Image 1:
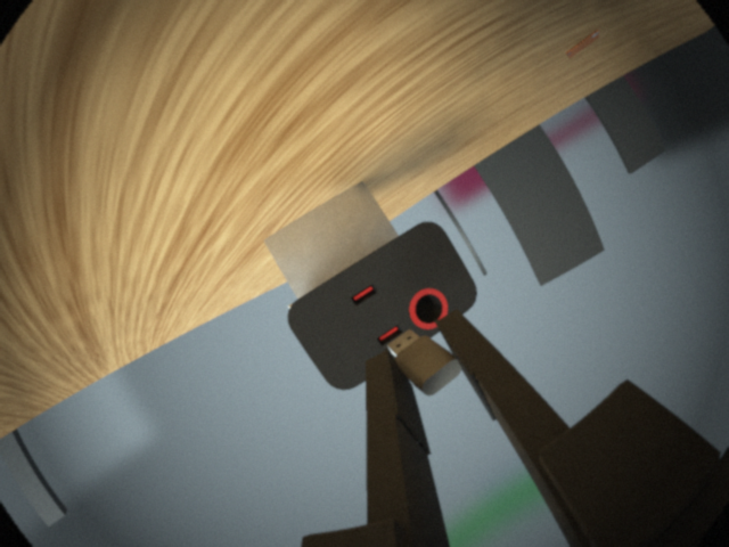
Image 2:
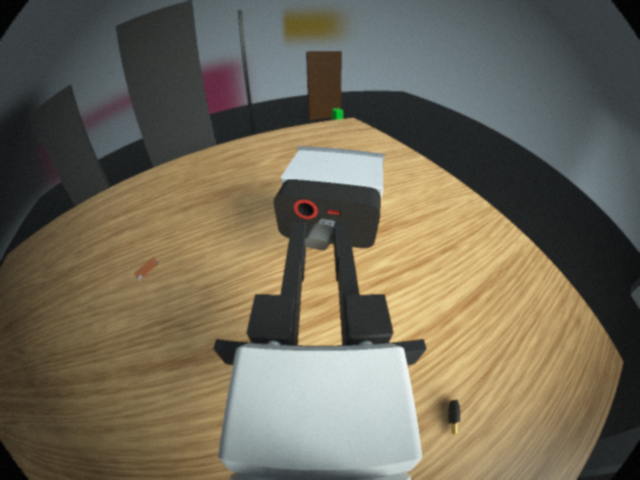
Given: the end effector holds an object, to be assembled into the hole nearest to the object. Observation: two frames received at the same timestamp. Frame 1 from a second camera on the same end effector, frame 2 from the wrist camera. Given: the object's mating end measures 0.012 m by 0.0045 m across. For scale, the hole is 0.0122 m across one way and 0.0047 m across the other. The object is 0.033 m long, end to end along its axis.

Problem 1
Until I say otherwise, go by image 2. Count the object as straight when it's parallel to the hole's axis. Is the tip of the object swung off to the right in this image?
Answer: Yes.
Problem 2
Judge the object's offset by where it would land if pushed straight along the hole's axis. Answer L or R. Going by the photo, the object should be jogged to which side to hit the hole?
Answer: R
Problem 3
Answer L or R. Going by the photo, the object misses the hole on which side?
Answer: L
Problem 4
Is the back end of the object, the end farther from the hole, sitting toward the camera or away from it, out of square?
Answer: Toward the camera
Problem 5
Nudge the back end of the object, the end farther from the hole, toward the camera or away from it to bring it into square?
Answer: Away from it
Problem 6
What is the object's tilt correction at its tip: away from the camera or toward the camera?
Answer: The tip needs 15° toward the camera.
